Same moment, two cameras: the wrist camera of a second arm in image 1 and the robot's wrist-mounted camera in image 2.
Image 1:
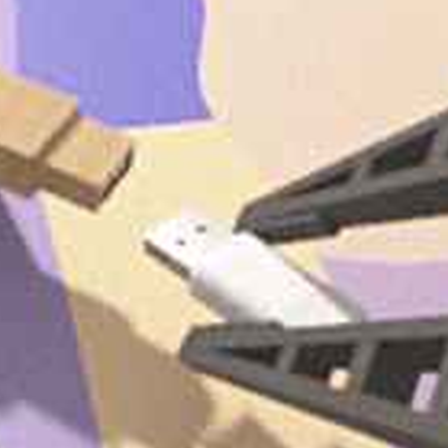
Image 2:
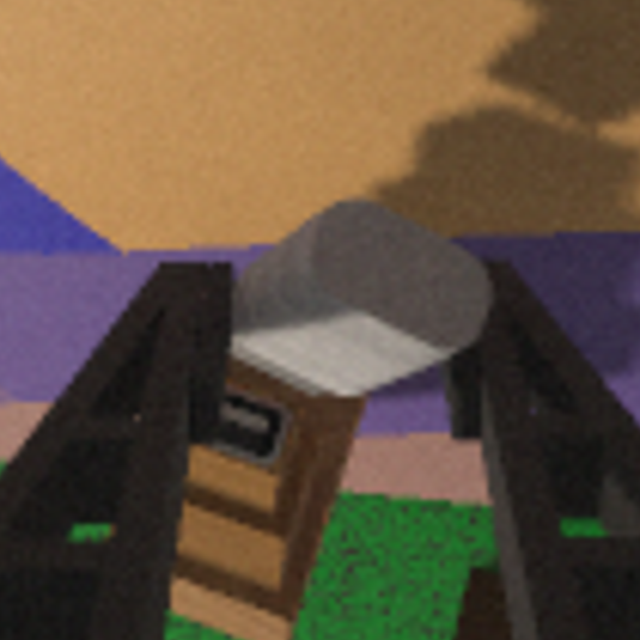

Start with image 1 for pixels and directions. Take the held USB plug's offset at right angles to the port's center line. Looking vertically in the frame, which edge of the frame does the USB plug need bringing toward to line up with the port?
The top edge
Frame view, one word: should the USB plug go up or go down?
up
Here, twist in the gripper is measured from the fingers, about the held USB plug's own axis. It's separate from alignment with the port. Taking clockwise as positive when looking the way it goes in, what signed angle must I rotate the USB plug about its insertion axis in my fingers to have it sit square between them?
-23°
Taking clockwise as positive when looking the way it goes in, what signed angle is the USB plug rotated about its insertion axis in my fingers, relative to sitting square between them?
23°
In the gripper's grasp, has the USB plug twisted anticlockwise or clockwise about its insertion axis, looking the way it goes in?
Clockwise
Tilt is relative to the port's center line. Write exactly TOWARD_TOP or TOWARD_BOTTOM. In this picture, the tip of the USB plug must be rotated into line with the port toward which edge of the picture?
TOWARD_BOTTOM
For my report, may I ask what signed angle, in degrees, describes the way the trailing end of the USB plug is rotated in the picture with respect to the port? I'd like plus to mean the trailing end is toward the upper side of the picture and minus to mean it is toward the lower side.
-9°
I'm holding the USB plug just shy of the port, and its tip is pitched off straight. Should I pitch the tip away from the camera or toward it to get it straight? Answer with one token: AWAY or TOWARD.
TOWARD
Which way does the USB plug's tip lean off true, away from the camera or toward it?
Away
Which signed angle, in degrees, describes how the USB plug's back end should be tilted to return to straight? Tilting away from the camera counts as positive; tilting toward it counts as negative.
+17°
